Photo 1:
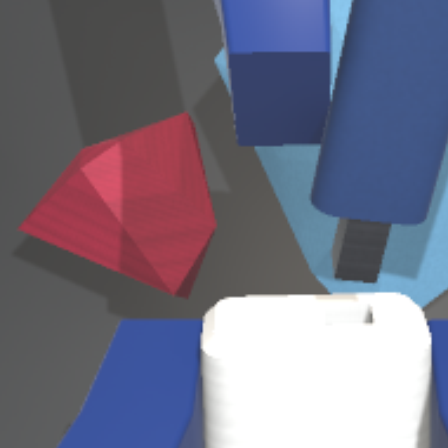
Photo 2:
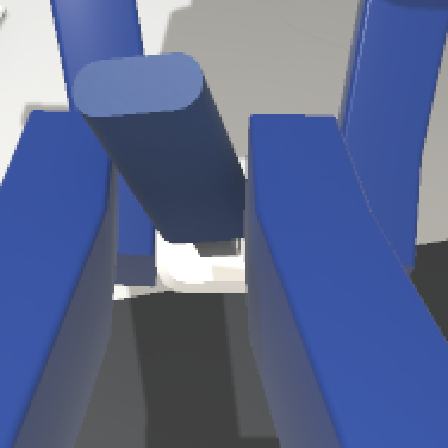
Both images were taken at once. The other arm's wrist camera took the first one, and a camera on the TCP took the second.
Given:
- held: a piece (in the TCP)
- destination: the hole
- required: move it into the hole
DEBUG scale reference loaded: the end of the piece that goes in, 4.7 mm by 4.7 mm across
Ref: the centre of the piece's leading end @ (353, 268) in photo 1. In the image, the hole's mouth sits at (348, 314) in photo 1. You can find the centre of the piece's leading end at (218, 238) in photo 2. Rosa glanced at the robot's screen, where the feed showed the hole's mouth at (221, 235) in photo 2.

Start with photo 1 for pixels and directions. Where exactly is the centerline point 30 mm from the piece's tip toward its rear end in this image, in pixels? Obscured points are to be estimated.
(412, 28)
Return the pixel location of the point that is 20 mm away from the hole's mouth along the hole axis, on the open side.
(347, 142)
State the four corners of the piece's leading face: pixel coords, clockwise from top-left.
(330, 253), (371, 258), (376, 284), (333, 279)
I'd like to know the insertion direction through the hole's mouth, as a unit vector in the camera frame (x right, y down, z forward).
[0.01, 0.97, 0.25]
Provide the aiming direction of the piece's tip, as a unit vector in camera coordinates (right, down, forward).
[-0.18, 0.86, 0.49]
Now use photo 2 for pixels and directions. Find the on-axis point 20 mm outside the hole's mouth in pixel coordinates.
(226, 231)
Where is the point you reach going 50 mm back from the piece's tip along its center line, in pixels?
(138, 86)
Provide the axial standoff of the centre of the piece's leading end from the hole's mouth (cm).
0.52 cm
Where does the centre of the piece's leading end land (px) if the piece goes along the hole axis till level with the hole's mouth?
(217, 239)
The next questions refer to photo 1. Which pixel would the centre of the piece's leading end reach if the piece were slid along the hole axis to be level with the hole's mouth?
(353, 312)
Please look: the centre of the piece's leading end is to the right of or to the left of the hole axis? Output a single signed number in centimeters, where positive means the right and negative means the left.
0.06
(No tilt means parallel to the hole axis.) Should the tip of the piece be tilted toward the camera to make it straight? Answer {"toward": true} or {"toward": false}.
{"toward": true}
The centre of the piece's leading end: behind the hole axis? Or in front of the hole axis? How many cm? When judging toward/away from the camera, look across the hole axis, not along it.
behind, 0.05 cm
